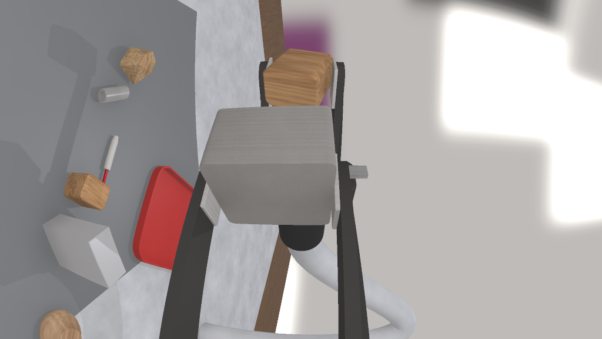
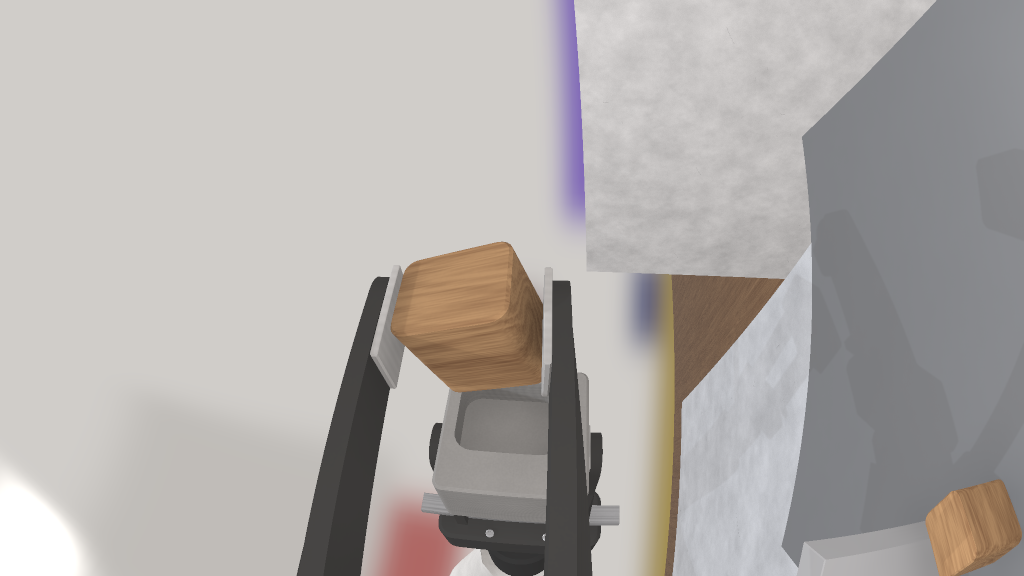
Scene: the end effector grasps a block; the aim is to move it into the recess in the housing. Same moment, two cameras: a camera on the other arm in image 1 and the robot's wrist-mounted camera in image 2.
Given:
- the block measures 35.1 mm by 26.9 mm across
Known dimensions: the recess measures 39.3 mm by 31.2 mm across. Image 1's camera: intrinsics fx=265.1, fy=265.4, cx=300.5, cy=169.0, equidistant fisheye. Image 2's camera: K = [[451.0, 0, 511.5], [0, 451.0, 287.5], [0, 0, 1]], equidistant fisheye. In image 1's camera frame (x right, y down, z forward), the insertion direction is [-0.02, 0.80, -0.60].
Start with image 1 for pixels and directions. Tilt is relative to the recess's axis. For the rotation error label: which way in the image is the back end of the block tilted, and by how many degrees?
Right, 20°

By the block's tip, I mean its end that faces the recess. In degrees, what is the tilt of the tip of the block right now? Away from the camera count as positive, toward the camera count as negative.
-4°

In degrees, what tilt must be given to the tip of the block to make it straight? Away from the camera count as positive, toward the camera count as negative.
+4°

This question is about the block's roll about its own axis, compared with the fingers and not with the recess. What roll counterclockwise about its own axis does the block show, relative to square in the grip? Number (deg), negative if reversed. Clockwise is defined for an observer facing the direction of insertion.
0

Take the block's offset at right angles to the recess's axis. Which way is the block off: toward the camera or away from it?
Toward the camera, 5 mm.

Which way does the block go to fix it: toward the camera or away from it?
Away from the camera, 5 mm.

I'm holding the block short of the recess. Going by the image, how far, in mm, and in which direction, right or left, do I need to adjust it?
2 mm, left
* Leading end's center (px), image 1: (289, 91)
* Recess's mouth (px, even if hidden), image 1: (282, 137)
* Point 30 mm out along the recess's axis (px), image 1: (285, 102)
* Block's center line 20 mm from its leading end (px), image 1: (300, 77)
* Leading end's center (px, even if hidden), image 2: (500, 352)
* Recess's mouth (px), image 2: (508, 415)
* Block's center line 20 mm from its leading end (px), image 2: (474, 319)
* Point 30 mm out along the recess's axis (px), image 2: (506, 373)
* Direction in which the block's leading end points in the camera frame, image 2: [0.35, 0.59, 0.73]
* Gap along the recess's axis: 34 mm
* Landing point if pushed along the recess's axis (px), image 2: (503, 403)
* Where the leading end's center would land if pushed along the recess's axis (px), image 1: (286, 130)
